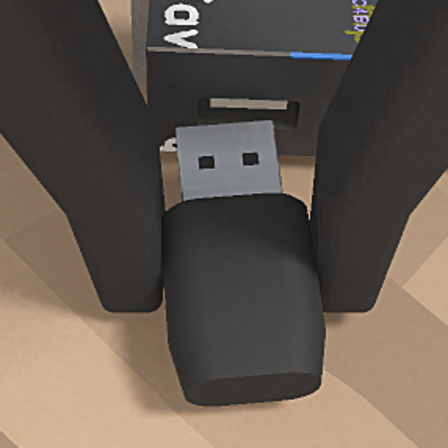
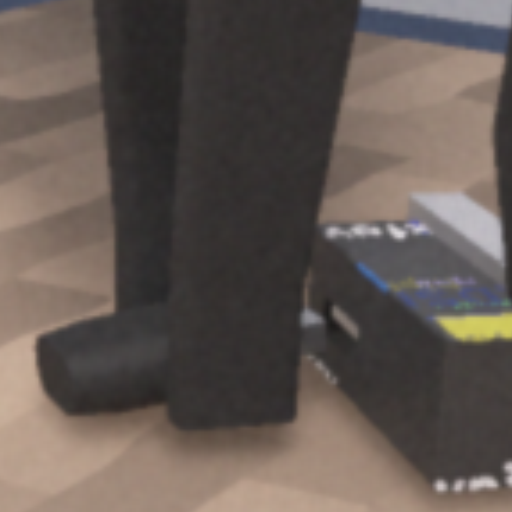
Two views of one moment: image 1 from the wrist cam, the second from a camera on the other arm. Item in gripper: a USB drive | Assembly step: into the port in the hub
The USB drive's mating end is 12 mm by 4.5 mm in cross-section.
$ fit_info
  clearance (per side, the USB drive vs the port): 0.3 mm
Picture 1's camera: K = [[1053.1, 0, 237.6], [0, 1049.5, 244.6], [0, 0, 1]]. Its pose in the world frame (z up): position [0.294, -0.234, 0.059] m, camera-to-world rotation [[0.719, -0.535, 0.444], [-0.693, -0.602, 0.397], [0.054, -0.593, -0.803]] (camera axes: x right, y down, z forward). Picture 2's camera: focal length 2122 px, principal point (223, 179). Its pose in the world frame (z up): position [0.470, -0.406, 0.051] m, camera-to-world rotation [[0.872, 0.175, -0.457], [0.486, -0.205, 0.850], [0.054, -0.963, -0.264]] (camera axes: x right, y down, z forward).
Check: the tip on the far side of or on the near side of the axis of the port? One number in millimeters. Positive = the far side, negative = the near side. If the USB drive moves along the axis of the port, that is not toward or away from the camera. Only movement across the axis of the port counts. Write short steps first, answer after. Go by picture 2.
Picture 2: tip at (306, 323), port at (339, 329)
Picture 1: tip at (224, 133), port at (248, 113)
Let g be the gap along the axis, d the offset away from picture 2's camera, and s the offset downward in picture 2
s ≈ -1.0 mm
In picture 2 it looks 4.2 mm out along the axis: 0.94 g + 0.34 d = 4.2
In picture 1 it looks -3.0 mm across the axis (right is positive): -0.96 d + 0.28 s = -3.0
Solving: g = 3.4 mm, d = 2.8 mm
Answer: 2.8
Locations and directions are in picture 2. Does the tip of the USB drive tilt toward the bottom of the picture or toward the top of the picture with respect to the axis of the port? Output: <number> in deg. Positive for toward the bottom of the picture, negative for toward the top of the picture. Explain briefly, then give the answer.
Tip at (306, 323)
30 mm back along its center line: (86, 368)
If it were straight, that would be at (79, 334)
The difference has a component of 34.1 px toward the bottom of the picture
At about 8.04 px/mm, that's 34.1 / 8.04 = 4.2 mm
Its tail end leans asin(4.2 / 30) = 8° that way, so its tip points toward the top of the picture
Answer: -8
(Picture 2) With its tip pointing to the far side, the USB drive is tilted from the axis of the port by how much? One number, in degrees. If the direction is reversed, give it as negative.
3
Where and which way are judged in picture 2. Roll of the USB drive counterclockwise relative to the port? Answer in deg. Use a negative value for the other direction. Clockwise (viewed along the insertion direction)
3
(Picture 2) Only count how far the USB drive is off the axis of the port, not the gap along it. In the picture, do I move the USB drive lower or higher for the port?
Move it lower in the picture.
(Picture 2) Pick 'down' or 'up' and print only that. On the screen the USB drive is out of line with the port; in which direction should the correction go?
down
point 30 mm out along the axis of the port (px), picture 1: (250, 314)
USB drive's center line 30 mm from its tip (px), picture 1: (248, 354)
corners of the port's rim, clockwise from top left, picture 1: (198, 97), (300, 101), (296, 129), (197, 126)
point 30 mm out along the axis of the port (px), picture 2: (111, 341)
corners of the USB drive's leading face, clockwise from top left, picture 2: (286, 295), (325, 319), (327, 352), (288, 327)
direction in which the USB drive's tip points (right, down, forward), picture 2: [0.92, -0.16, 0.36]
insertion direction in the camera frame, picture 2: [0.95, -0.03, 0.30]
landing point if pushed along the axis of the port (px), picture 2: (331, 322)
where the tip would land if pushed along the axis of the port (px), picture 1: (224, 113)
